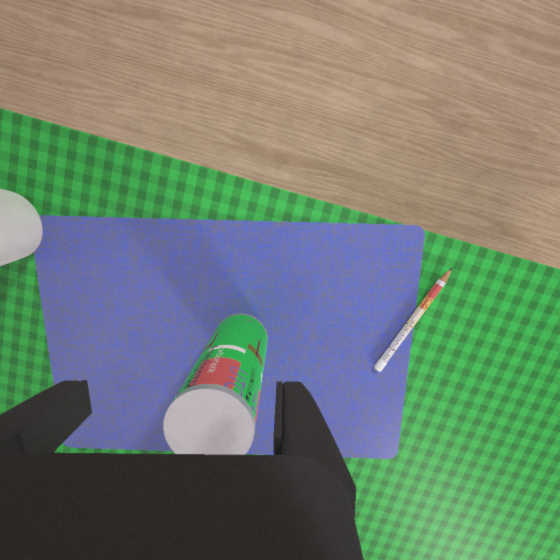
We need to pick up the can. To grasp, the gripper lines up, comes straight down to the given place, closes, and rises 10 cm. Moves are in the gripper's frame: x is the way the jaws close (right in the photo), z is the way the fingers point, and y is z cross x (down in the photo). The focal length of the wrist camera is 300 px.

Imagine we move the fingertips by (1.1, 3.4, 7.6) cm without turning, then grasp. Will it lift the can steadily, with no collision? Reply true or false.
false

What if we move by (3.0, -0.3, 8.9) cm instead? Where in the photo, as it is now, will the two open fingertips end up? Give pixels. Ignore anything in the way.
(220, 312) and (326, 312)

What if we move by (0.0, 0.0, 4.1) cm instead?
(142, 348) and (279, 349)

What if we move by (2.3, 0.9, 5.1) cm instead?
(193, 356) and (321, 357)

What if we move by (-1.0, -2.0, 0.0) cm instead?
(56, 347) and (248, 347)
